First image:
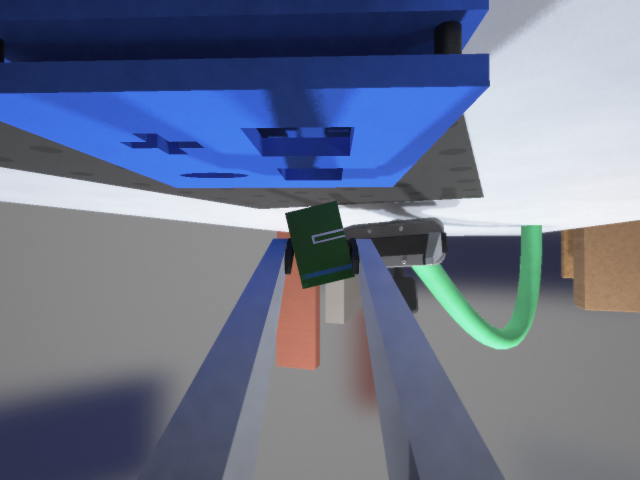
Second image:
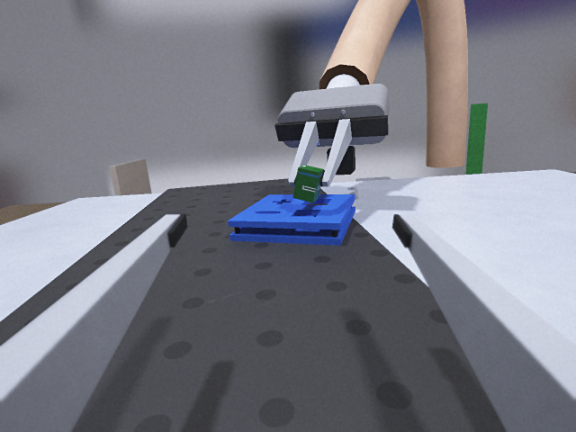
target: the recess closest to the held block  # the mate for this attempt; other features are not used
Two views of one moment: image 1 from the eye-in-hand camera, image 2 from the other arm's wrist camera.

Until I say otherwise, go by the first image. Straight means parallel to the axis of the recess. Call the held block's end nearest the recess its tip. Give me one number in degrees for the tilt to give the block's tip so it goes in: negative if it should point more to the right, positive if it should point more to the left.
-14°
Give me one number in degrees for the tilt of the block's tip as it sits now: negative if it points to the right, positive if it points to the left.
+14°
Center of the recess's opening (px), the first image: [311, 174]
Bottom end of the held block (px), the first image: [311, 209]
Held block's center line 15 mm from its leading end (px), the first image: [320, 247]
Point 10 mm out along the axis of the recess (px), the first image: [311, 200]
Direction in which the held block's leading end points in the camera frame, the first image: [-0.23, -0.97, 0.03]
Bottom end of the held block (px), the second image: [305, 198]
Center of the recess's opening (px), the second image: [306, 212]
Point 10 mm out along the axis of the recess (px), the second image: [305, 202]
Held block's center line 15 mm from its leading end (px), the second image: [308, 182]
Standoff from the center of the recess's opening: 14 mm
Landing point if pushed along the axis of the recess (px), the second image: [306, 212]
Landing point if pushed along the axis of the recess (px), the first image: [311, 174]
